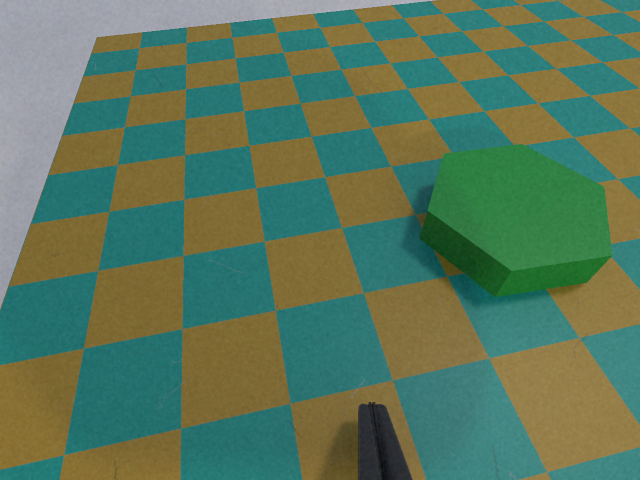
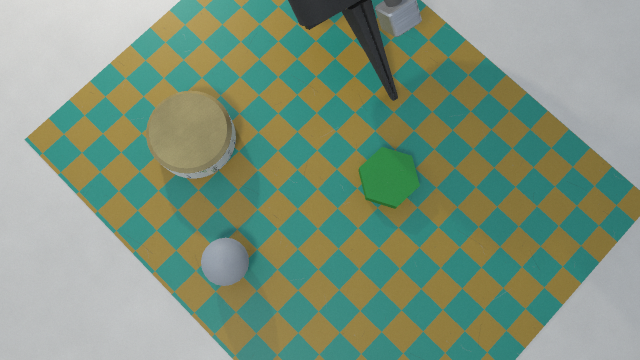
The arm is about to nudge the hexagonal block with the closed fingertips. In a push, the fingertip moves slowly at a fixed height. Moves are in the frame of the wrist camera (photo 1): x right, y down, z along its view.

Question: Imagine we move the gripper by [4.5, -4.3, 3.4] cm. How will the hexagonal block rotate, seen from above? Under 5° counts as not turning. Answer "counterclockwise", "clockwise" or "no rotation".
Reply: no rotation

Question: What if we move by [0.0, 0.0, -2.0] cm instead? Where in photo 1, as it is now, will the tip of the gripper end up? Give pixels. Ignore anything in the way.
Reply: [385, 459]
